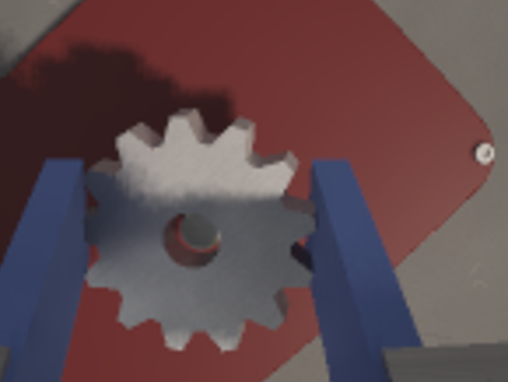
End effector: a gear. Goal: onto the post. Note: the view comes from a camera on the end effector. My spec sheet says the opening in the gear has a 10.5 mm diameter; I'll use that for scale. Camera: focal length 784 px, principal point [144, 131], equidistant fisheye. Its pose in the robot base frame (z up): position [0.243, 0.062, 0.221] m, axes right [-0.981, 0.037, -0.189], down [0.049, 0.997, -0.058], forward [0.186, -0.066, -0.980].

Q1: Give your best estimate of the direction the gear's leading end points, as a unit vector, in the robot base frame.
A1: [-0.12, -0.26, -0.96]

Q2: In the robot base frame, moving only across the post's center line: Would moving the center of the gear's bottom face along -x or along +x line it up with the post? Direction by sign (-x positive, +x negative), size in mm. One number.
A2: -1.6

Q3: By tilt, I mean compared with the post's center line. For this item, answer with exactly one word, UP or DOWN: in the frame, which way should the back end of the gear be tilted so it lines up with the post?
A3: UP

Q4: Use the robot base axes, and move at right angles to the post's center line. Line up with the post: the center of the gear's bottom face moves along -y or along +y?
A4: +y

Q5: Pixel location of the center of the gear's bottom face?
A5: [200, 226]

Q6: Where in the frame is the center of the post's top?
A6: [200, 229]

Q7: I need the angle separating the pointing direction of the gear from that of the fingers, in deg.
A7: 16

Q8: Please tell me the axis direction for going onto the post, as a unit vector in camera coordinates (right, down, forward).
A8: [0.19, 0.06, 0.98]

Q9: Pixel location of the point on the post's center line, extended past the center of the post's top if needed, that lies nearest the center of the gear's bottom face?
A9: [192, 233]

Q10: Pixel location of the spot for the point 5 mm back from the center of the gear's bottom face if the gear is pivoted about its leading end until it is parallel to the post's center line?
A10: [197, 228]

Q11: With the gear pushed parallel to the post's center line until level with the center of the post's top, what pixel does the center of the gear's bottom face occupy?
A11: [207, 222]

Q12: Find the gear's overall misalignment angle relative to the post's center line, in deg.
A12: 17
